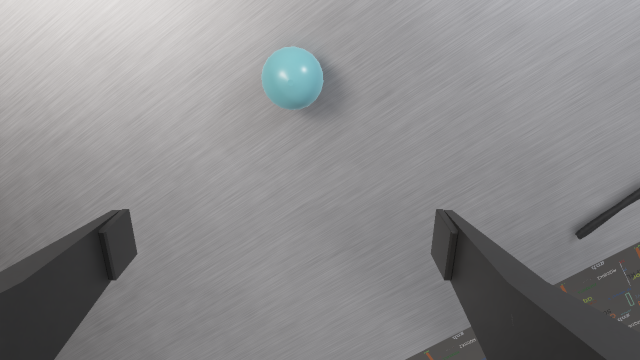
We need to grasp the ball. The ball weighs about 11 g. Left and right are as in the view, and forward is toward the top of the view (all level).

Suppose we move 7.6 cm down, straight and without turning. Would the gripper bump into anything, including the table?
No

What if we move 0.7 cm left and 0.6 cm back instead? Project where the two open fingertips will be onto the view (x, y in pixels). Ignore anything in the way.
(114, 248) and (408, 248)

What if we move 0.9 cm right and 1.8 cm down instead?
(184, 206) and (445, 206)
